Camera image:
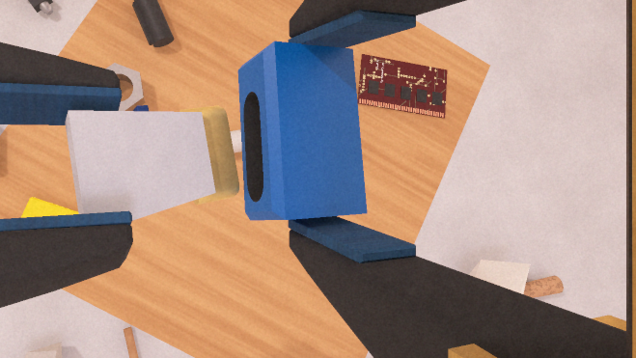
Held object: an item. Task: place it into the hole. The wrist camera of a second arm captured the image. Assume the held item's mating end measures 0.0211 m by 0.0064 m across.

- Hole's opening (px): (253, 146)
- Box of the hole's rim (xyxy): [243, 91, 263, 201]
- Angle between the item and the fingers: 8 degrees
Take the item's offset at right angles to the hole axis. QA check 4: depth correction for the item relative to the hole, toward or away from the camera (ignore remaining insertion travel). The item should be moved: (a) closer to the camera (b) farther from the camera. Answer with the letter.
a
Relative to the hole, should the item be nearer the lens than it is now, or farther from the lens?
Nearer
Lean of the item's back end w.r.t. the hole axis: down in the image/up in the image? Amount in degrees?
8 degrees down
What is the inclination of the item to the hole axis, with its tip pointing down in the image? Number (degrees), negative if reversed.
-8
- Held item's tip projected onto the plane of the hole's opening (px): (240, 150)
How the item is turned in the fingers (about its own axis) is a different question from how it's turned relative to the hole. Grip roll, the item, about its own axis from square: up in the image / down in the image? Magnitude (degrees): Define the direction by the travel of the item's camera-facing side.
23 degrees down
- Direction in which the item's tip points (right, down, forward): [0.88, -0.13, 0.46]
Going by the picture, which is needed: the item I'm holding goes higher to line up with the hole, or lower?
higher
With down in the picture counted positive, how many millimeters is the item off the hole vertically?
0.9 mm
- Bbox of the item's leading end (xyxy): [218, 107, 239, 193]
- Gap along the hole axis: 2.9 mm
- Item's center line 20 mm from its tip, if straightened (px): (137, 151)
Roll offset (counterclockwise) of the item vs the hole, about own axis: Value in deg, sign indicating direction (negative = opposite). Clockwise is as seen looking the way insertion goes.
0
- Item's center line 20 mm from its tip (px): (138, 164)
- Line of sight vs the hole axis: 67 degrees
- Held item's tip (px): (228, 150)
